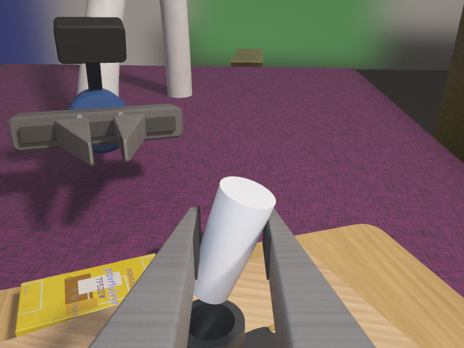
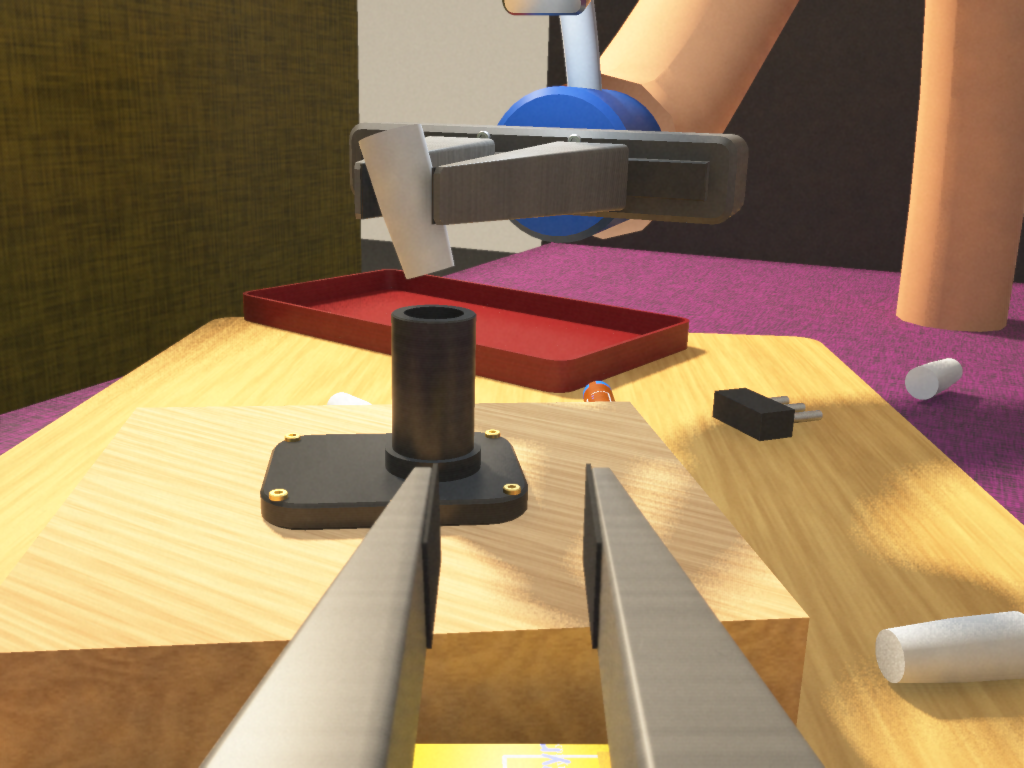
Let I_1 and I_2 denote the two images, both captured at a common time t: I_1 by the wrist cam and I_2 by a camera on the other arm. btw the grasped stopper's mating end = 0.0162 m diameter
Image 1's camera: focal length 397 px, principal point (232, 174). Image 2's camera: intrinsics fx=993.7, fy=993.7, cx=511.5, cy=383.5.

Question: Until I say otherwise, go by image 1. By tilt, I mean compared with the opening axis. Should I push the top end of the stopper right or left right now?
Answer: Left
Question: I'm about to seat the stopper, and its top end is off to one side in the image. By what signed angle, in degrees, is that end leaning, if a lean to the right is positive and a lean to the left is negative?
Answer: 18°
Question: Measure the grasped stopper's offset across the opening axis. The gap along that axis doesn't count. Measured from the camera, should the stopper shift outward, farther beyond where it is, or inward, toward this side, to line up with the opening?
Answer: Inward
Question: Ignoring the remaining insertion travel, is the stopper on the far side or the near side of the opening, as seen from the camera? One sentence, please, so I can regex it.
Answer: It is on the far side.
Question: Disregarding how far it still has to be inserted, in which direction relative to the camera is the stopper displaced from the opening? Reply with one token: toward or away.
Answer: away
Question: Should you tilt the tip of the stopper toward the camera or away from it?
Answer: toward
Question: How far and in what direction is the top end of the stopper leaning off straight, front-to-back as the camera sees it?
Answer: 2° toward the camera
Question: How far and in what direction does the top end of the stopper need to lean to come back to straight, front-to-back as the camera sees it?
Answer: 2° away from the camera
